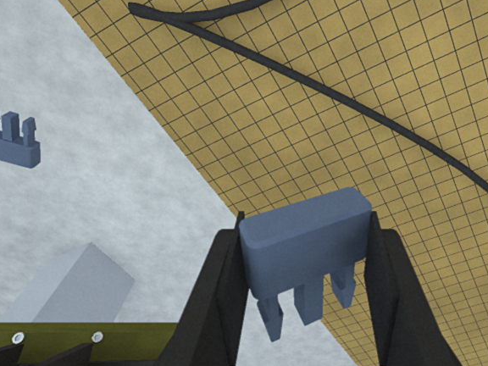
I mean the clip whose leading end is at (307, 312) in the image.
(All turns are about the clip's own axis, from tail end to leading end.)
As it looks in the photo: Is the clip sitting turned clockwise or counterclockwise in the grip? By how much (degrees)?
26 deg counterclockwise
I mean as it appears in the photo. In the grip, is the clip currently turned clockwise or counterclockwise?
Counterclockwise
